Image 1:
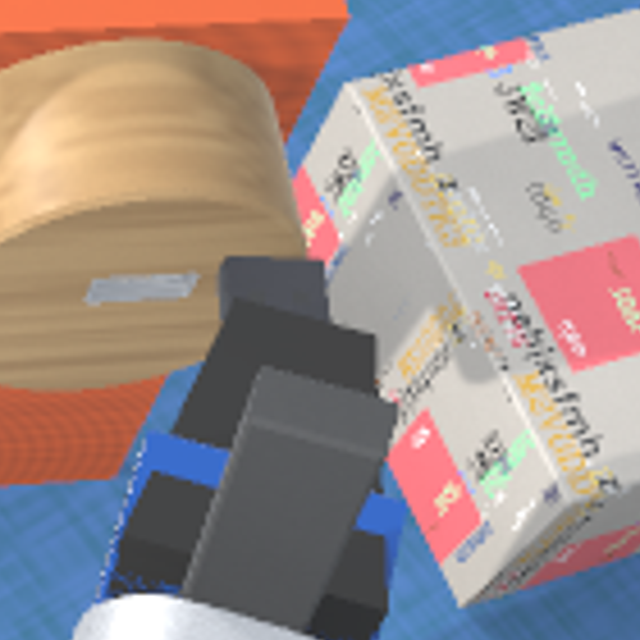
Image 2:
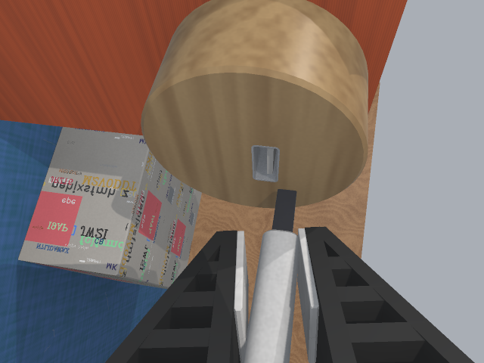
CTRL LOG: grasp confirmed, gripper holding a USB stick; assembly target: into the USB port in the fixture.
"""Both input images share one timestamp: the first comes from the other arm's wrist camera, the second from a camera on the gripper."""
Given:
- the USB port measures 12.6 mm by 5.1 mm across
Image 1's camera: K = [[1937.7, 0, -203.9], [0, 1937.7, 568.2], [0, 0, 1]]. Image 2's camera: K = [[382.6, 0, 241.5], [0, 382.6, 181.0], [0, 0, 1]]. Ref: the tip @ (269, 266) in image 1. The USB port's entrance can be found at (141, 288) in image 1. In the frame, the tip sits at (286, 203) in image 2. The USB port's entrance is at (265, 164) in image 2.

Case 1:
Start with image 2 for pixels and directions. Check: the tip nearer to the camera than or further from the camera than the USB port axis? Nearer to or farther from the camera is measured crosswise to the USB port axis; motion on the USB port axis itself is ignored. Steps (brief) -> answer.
Image 2: tip at (286, 203), USB port at (265, 164)
Image 1: tip at (269, 266), USB port at (141, 288)
Let g be the gap along the axis, d the offset away from image 2's camera, and s the offset to the right in image 2
s ≈ 6.1 mm
In image 2 it looks 8.6 mm out along the axis: 0.83 g + 0.56 d - 0.02 s = 8.6
In image 1 it looks 15.3 mm across the axis (right is positive): 0.93 d + 0.36 s = 15.3
Solving: g = 1.0 mm, d = 14.1 mm
=> further

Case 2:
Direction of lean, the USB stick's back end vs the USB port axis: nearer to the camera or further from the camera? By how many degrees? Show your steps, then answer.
Tip at (286, 203)
30 mm back along its center line: (271, 326)
If it were straight, that would be at (270, 330)
The difference has a component of 3.2 px nearer to the camera
At about 0.99 px/mm, that's 3.2 / 0.99 = 3.2 mm
Its back end leans asin(3.2 / 30) = 6° that way, so its tip points further from the camera
=> nearer, 6°

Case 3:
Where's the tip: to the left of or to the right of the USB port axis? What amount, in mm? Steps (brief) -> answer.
Tip at (286, 203), USB port at (265, 164)
Gap along the axis ≈ 1.1 mm
Pushed straight in, it lands at (286, 199)
Its miss has a component of 26.1 px to the right
Scale that way ≈ 4.31 px/mm
Offset = 26.1 / 4.31 = 6.1 mm
=> right, 6.1 mm
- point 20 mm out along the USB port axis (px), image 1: (170, 434)
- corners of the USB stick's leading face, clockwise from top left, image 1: (224, 254), (324, 257), (313, 277), (215, 274)
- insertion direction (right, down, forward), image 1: [-0.10, -0.92, 0.38]
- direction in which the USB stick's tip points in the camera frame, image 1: [0.00, -0.92, 0.39]
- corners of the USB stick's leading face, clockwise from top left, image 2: (277, 188), (296, 190), (294, 217), (276, 215)
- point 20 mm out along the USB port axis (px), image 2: (250, 250)
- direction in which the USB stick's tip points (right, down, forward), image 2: [0.17, -0.78, 0.60]
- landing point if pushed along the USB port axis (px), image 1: (267, 258)

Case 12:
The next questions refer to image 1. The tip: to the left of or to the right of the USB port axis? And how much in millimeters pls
right, 15.3 mm

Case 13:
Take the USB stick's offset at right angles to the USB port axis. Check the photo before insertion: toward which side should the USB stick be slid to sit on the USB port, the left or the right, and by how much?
The left, 15.3 mm
